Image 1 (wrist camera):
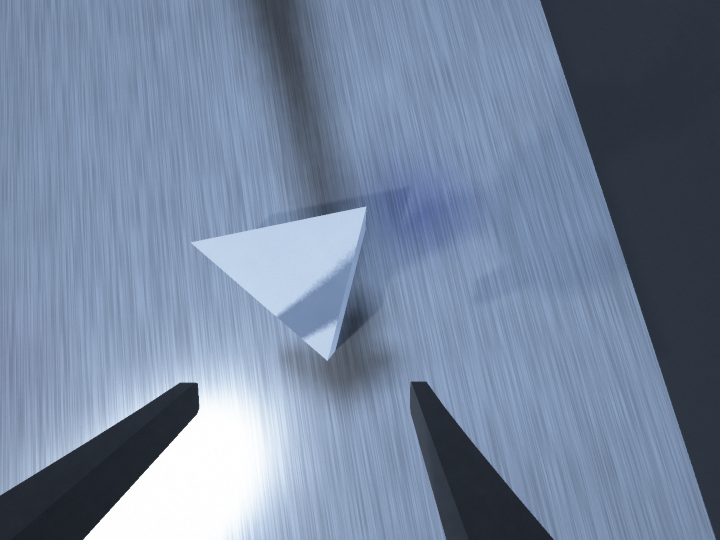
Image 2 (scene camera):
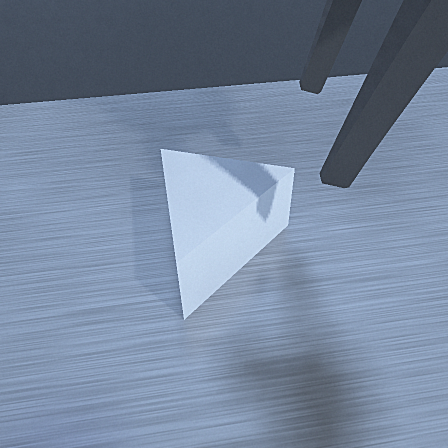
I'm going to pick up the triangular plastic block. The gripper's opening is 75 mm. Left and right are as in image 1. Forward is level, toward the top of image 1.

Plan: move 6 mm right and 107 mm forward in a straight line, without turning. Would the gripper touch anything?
No
